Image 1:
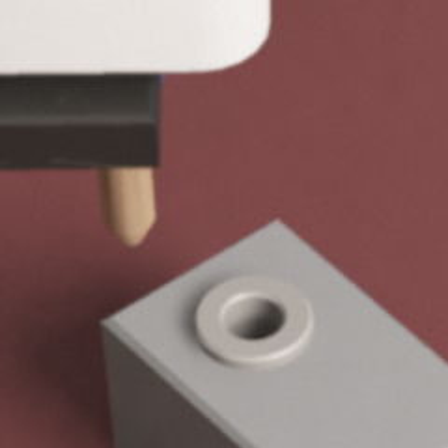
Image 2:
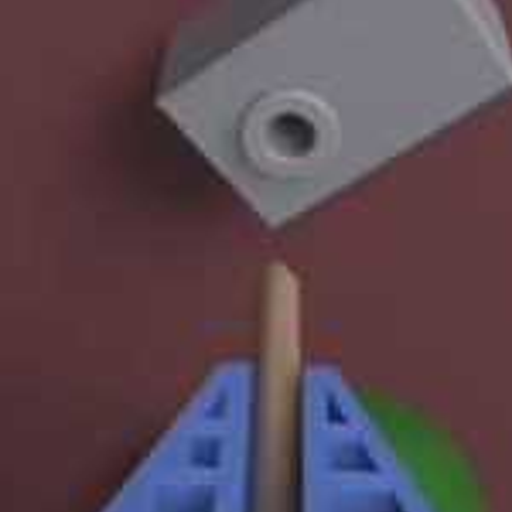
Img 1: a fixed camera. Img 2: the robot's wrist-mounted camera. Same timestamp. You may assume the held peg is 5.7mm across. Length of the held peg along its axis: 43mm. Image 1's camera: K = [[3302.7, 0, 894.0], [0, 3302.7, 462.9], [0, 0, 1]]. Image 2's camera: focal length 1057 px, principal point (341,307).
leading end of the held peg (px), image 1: (130,237)
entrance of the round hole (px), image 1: (253,316)
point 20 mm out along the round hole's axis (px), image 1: (245,190)
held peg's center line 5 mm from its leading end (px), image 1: (127,205)
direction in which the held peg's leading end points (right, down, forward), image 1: [-0.11, 0.63, 0.77]
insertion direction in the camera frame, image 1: [-0.11, 0.65, 0.76]
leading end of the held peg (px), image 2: (276,270)
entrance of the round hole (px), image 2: (289,138)
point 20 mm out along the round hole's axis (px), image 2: (286,225)
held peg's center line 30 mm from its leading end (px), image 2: (274,439)
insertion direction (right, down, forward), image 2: [-0.02, -0.64, 0.77]
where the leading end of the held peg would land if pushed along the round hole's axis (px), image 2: (279,217)
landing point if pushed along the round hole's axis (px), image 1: (137,312)

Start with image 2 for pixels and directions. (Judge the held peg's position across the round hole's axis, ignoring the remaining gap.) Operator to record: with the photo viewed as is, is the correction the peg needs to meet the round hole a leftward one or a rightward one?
Rightward

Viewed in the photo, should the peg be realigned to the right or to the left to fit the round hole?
Right

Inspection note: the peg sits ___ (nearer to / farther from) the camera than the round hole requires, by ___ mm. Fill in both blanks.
Farther from, 12.7 mm

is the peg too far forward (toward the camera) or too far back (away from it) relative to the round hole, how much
too far back, 12.7 mm

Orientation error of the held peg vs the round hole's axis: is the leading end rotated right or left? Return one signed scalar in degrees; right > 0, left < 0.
-1

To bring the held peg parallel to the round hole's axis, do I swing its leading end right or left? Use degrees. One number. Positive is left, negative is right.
-1

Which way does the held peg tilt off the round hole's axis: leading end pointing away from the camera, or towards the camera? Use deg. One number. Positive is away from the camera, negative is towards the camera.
0

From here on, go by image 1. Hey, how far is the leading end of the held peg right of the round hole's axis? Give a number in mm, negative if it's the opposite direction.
-12.6
